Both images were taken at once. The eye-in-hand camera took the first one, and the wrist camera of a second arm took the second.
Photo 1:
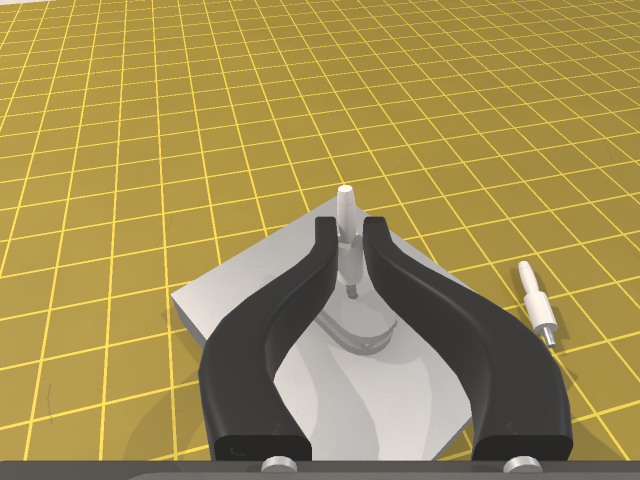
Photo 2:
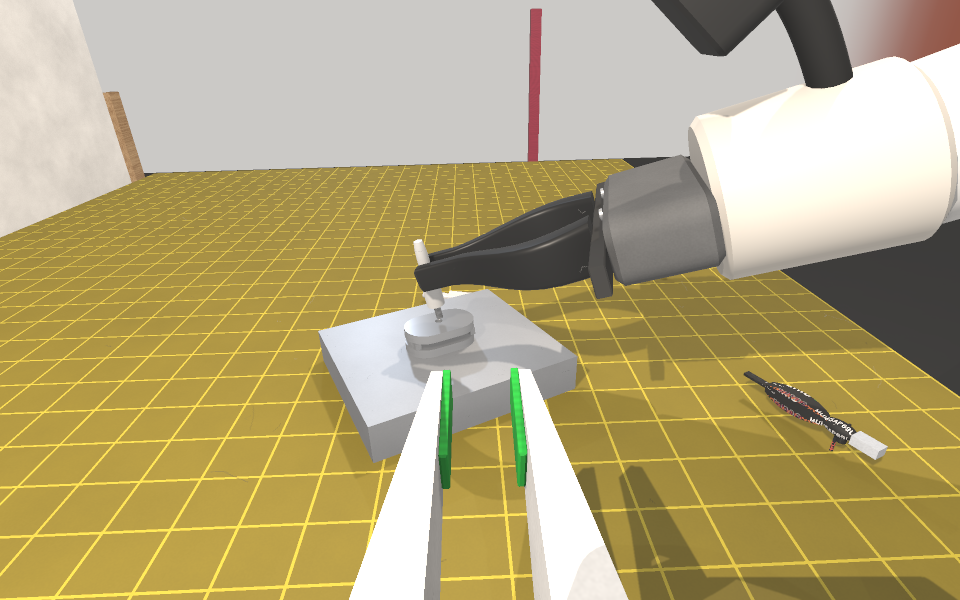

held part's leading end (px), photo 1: x=351, y=293
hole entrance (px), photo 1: x=353, y=295
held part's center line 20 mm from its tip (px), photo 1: x=349, y=250
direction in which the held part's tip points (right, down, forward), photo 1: [0.10, 0.79, 0.61]
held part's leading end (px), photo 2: x=439, y=317
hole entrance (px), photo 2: x=438, y=320
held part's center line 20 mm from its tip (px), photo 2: x=430, y=284
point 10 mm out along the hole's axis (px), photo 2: x=437, y=304
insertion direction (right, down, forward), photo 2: [0.02, 0.90, 0.44]
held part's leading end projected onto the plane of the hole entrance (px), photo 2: x=440, y=321
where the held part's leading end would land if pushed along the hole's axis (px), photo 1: x=351, y=297
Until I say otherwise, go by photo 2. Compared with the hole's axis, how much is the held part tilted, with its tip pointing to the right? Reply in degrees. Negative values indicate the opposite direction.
+11
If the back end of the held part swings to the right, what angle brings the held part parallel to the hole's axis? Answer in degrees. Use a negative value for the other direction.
+11
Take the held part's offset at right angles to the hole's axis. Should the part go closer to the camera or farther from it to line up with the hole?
Farther
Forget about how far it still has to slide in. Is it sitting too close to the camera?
Yes
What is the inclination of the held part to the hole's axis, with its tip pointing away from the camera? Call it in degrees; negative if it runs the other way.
+2
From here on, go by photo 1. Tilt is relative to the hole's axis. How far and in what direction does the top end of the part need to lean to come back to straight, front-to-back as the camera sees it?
9° toward the camera
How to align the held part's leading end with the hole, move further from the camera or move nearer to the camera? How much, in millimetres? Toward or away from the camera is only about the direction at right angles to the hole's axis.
1.2 mm further
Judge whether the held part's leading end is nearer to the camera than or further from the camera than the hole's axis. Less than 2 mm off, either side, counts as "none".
none
